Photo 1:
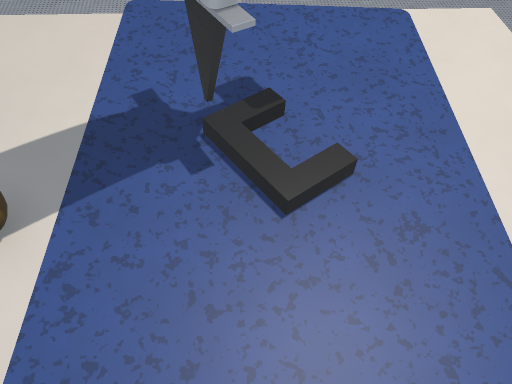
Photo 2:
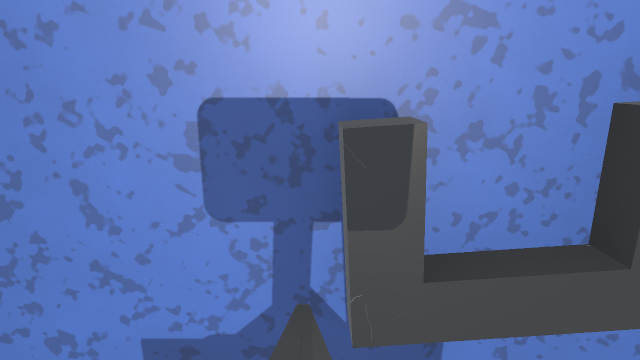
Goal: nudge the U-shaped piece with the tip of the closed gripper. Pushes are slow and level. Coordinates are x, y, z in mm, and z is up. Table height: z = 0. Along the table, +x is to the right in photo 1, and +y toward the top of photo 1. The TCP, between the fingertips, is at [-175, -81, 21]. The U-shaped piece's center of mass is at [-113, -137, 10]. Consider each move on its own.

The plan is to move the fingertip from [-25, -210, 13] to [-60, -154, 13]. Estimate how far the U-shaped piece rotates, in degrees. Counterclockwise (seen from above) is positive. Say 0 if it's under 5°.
7

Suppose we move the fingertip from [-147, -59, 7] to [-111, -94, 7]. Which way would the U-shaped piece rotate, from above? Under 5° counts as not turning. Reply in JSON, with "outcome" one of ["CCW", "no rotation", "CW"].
{"outcome": "CW"}

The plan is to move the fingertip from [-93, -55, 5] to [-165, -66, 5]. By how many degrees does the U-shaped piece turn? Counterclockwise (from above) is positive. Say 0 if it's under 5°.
27

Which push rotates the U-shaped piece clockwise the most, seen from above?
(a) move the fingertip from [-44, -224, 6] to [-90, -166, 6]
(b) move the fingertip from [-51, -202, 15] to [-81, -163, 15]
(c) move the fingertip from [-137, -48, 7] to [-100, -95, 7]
(c)
